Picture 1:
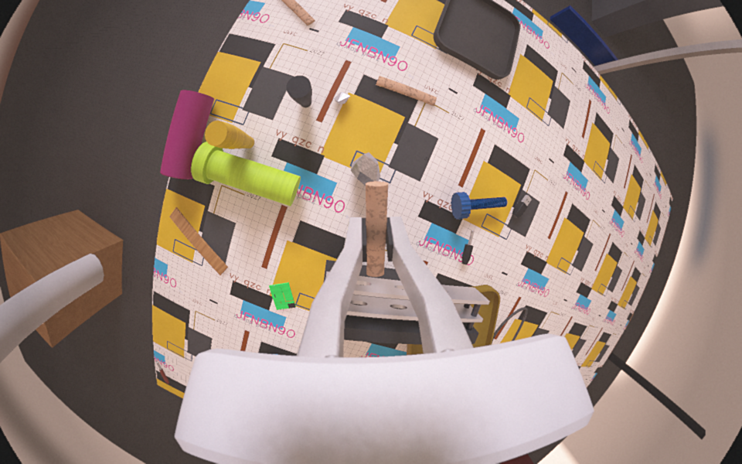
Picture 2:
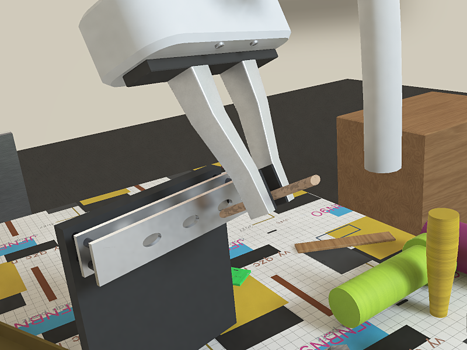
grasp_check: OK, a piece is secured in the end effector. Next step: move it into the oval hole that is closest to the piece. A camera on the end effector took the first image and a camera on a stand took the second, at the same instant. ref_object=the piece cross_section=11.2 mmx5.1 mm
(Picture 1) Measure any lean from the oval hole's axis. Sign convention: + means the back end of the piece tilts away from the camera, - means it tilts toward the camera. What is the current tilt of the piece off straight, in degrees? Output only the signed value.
-28
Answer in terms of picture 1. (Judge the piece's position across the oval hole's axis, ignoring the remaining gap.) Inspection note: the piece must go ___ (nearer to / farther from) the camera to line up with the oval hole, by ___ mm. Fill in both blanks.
Nearer to, 2 mm
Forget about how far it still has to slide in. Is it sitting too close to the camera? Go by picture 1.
No
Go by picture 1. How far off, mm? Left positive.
-7 mm
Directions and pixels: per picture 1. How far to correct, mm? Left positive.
7 mm
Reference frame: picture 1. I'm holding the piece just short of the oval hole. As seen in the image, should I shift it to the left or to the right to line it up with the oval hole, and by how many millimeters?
To the left, 7 mm
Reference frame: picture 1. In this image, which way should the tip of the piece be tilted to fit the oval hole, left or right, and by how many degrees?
Left, 7 degrees
